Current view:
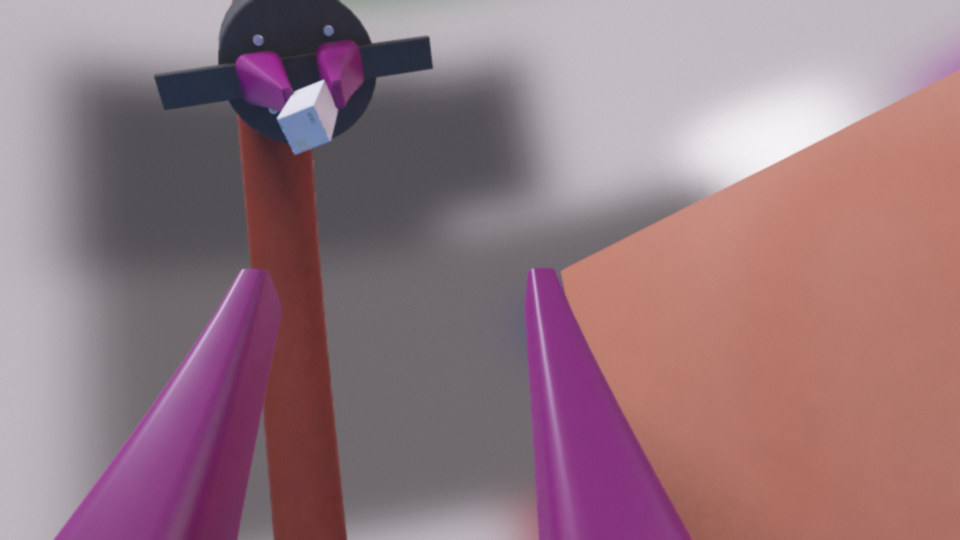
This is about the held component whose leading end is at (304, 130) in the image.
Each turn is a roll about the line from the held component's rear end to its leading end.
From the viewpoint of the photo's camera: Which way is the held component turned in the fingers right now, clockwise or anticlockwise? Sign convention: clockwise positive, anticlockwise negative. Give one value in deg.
-14
